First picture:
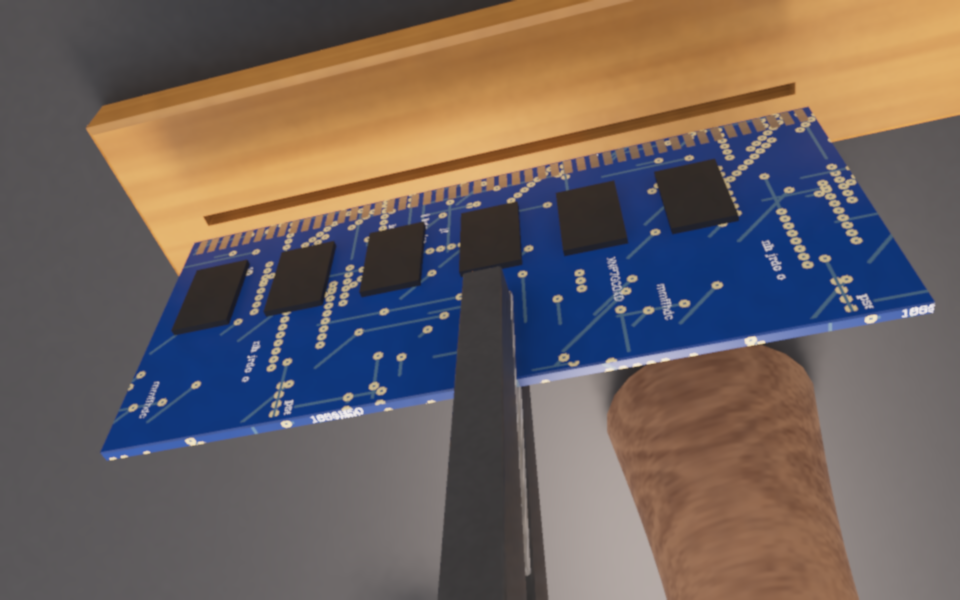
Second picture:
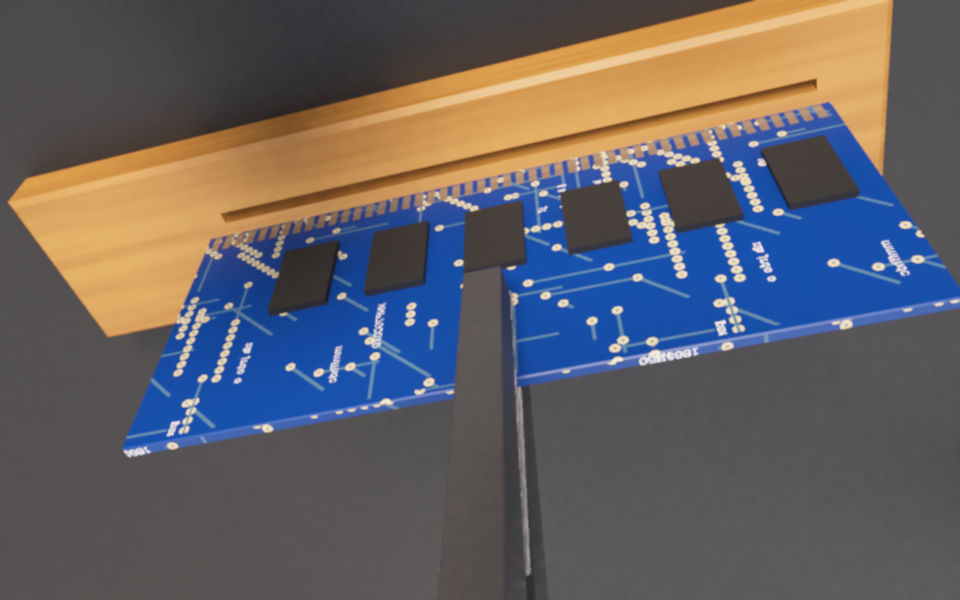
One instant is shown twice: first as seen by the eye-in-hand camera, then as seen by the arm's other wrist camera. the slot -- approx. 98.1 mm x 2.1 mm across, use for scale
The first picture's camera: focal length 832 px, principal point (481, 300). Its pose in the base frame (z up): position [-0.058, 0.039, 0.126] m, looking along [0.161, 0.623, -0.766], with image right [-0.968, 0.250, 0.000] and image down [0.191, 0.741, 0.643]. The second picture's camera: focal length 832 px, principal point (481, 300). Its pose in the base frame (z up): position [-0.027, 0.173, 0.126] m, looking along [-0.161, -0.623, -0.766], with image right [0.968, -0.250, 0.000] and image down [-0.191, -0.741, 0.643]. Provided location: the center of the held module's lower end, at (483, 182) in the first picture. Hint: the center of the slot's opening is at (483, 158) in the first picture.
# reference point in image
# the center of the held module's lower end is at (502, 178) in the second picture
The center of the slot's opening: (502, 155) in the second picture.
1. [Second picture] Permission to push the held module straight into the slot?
Yes. It's lined up and straight, so slide it straight in.
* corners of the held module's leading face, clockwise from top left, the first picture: (208, 238), (790, 109), (790, 119), (213, 246)
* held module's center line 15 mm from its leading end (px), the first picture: (484, 238)
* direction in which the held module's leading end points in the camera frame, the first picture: [0.00, -0.64, 0.77]
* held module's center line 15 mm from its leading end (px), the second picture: (504, 234)
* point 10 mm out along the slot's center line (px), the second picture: (503, 188)
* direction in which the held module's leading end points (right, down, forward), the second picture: [0.00, -0.64, 0.77]
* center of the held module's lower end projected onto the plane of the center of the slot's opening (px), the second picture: (501, 154)
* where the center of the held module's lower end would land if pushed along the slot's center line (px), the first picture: (483, 159)

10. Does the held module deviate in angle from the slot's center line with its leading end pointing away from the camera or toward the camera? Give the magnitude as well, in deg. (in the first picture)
0.0°
